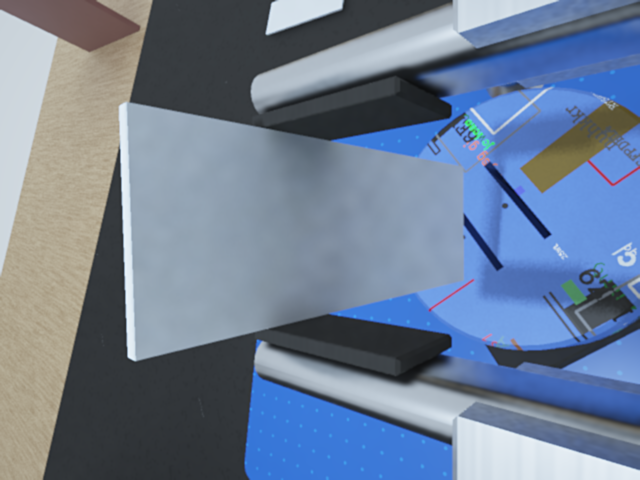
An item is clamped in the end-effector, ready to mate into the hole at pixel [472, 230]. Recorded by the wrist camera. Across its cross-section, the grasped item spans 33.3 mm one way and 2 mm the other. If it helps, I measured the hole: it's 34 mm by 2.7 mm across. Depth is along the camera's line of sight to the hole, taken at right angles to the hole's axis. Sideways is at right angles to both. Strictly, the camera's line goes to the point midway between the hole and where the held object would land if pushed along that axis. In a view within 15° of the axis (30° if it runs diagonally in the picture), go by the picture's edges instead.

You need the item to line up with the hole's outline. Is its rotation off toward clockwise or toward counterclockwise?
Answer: It's off toward clockwise.

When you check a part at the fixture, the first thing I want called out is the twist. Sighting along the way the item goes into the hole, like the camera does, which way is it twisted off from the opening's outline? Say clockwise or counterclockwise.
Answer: clockwise

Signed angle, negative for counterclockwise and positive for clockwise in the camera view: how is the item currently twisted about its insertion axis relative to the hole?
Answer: 39°

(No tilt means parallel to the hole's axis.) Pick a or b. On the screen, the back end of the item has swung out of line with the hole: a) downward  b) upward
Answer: a

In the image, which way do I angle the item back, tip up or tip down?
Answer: Tip down

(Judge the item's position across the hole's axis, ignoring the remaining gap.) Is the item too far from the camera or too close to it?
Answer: Too close to the camera, by 8.2 mm.
